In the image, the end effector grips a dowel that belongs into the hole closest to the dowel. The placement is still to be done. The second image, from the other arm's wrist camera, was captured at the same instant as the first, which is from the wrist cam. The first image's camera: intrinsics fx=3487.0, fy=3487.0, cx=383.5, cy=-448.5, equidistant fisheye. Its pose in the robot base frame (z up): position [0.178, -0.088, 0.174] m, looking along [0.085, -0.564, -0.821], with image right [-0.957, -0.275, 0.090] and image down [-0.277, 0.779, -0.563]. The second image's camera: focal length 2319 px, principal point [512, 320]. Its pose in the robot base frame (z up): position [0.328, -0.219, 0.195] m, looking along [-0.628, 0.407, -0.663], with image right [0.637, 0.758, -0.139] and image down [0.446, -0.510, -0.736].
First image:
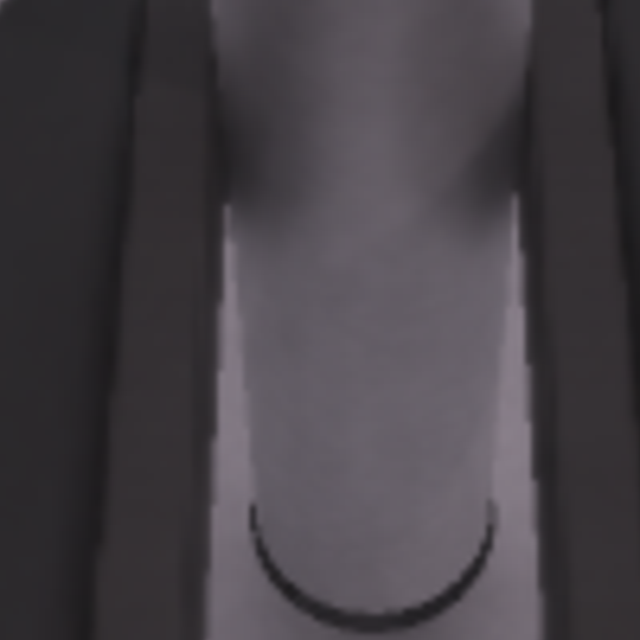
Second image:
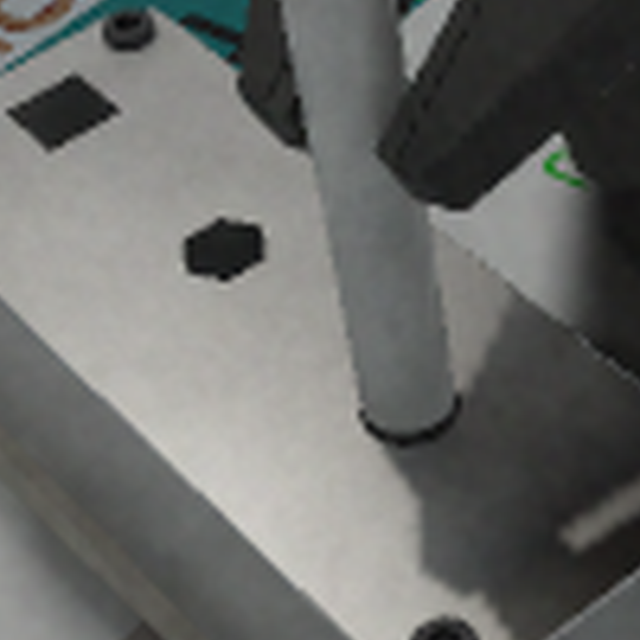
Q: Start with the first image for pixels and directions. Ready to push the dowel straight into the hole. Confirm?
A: Yes. It's lined up and straight, so push it straight in.
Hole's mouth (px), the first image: [373, 517]
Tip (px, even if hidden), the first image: [372, 507]
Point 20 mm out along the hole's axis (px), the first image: [372, 331]
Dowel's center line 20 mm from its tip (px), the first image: [372, 313]
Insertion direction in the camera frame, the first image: [0.00, 0.59, 0.81]
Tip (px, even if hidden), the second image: [408, 399]
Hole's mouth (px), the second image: [409, 408]
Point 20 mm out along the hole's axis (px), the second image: [386, 268]
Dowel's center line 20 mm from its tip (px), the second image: [383, 258]
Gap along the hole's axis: 1 mm
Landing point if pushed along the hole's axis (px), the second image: [410, 408]
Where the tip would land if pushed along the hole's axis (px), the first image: [372, 518]
